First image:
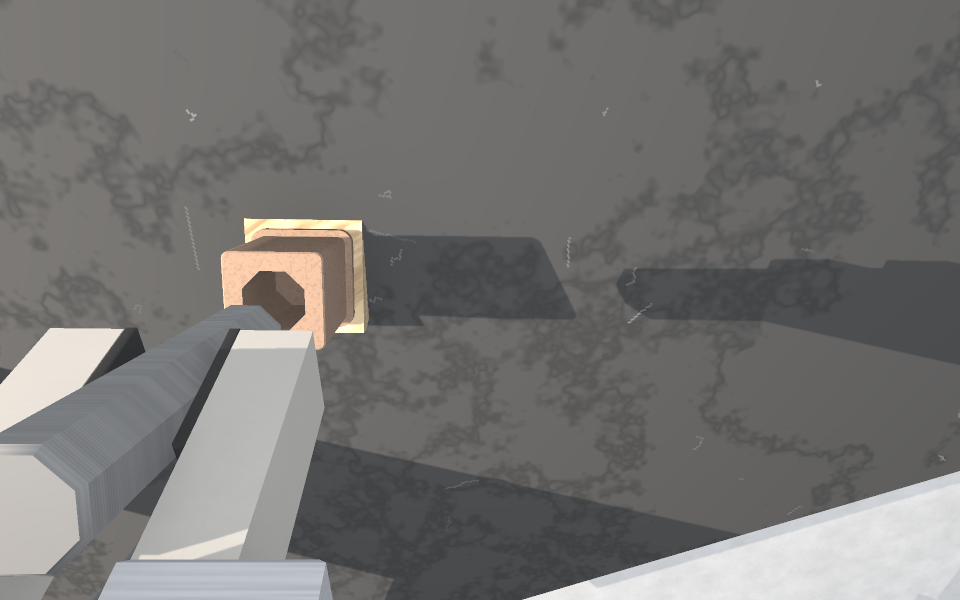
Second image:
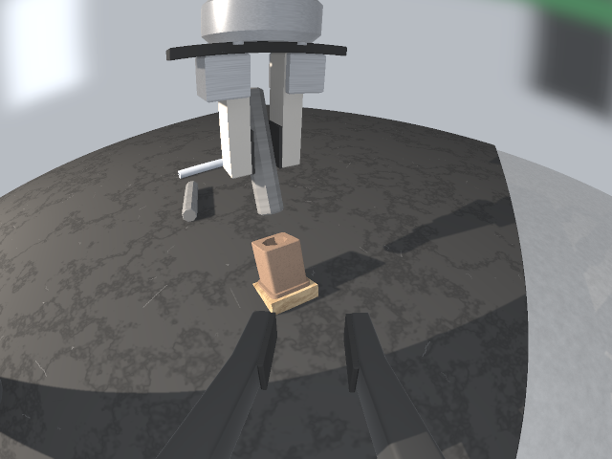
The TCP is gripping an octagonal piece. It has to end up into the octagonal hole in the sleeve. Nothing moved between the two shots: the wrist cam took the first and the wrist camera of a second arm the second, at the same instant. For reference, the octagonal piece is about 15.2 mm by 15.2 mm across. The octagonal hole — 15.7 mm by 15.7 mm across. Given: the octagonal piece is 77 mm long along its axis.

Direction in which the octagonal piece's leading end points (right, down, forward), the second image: [0.16, 0.95, 0.26]

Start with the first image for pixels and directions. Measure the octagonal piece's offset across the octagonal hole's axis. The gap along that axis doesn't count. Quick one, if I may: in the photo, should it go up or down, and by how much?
Up, 3.6 mm
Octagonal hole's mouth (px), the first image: (273, 301)
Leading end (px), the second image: (271, 212)
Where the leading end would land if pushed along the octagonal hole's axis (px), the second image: (276, 242)
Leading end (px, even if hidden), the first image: (248, 337)
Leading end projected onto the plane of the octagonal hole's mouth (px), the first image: (274, 315)

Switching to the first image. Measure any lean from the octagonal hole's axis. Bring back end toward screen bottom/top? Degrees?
Toward screen bottom, 2°

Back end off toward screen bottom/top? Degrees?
Toward screen top, 2°
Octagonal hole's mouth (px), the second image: (274, 240)
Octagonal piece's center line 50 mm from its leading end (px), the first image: (138, 420)
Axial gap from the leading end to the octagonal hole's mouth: 20.1 mm
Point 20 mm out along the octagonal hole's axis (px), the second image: (269, 211)
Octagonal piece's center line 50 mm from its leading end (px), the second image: (256, 132)
